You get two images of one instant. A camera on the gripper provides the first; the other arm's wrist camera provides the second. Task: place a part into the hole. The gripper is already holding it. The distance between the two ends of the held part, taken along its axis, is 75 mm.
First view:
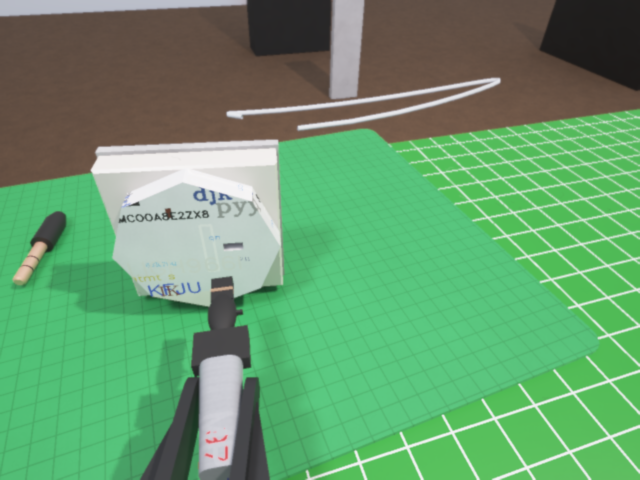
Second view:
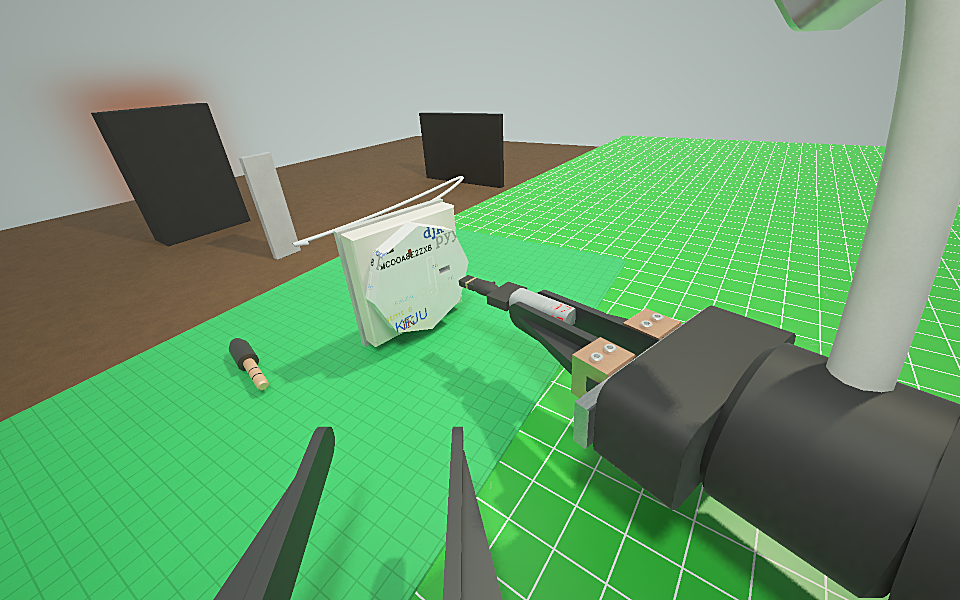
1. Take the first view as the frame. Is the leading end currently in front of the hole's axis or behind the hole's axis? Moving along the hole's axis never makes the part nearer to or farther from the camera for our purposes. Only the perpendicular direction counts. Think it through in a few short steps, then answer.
The first view: leading end at (222, 280), hole at (233, 246)
The second view: leading end at (463, 280), hole at (444, 269)
Let g be the gap along the axis, d the offset away from the first view's camera, and s the offset to the right in the first view
s ≈ -3.6 mm
In the first view it looks 13.9 mm out along the axis: 0.66 g + 0.76 d + 0.01 s = 13.9
In the second view it looks 1.0 mm across the axis (down is positive): 0.86 d - 0.51 s = 1.0
Solving: g = 22.2 mm, d = -1.0 mm
Final answer: in front
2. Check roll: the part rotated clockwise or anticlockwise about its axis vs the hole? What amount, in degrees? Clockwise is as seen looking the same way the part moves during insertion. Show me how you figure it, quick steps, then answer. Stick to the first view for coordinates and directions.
Across its leading end, its midline runs from (212, 282) to (232, 279)
Matched to the hole, that would run from (212, 281) to (232, 279)
So it's rolled about 2° anticlockwise
Final answer: anticlockwise, 2°
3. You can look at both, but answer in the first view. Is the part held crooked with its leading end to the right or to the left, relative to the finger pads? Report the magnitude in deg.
left, 9°
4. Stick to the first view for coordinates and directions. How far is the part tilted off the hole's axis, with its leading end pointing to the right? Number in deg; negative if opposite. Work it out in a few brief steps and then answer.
Leading end at (222, 280)
50 mm back along its center line: (221, 390)
If it were straight, that would be at (214, 396)
The difference has a component of 7.0 px to the right
At about 3.32 px/mm, that's 7.0 / 3.32 = 2.1 mm
Its back end leans asin(2.1 / 50) = 2° that way, so its leading end points to the left
Final answer: -2
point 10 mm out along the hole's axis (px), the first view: (232, 261)
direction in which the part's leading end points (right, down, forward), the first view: [-0.17, -0.59, 0.79]
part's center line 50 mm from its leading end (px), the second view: (530, 304)
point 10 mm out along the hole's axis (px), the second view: (454, 274)
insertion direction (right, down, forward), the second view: [-0.69, -0.33, 0.64]
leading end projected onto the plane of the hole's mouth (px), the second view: (440, 269)
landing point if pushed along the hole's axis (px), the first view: (225, 244)
